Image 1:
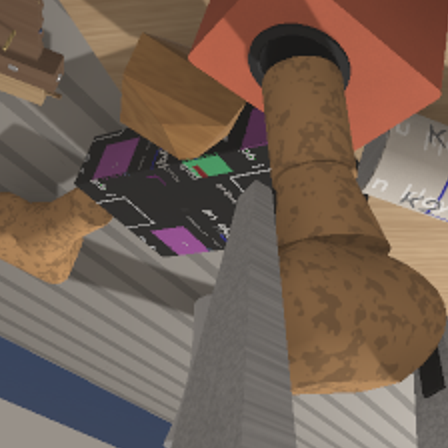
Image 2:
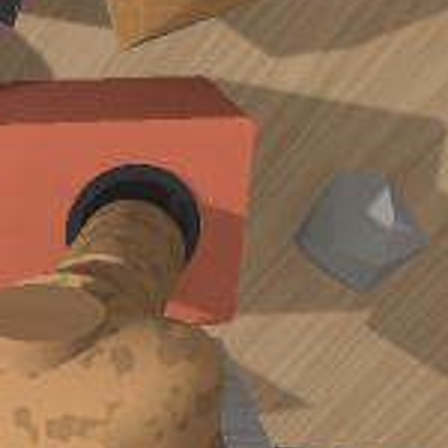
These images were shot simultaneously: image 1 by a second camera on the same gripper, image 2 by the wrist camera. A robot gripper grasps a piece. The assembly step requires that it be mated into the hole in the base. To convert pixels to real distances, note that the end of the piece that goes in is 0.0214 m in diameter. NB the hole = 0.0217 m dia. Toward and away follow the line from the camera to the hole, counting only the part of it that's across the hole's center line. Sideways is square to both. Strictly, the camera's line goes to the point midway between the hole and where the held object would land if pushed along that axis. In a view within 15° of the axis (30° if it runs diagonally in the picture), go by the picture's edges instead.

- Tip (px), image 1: [301, 79]
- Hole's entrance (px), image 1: [298, 69]
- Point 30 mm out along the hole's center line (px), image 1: [276, 155]
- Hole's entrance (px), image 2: [133, 232]
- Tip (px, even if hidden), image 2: [133, 248]
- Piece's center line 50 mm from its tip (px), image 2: [69, 365]
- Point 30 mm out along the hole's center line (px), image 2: [159, 290]
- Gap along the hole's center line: 4.6 mm
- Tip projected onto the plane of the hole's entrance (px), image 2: [129, 240]
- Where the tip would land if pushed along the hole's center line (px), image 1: [304, 67]
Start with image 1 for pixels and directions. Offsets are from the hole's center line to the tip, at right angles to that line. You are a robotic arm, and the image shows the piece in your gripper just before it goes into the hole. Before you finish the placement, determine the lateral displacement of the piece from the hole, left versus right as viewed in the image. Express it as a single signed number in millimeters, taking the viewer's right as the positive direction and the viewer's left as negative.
+1.5 mm
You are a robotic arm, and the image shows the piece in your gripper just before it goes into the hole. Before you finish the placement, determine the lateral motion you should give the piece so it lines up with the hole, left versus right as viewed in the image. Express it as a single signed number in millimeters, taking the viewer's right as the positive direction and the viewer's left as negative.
-1.5 mm
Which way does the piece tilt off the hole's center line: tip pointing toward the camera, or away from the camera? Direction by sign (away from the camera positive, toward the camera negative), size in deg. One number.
-8
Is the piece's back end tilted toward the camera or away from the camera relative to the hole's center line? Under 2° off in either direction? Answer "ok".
Away
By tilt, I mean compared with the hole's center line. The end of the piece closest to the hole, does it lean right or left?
It leans left.
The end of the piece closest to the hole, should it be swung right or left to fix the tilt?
It should be swung right.
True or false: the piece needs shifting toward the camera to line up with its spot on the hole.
False
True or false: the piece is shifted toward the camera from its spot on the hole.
True
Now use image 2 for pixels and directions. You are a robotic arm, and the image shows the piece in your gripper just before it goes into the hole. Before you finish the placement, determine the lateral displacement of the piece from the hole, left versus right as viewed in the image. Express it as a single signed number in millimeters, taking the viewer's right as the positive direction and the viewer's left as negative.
-1.4 mm
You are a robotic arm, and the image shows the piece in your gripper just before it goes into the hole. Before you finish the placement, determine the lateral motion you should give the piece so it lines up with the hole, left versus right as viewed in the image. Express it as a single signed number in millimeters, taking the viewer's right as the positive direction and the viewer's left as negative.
+1.4 mm
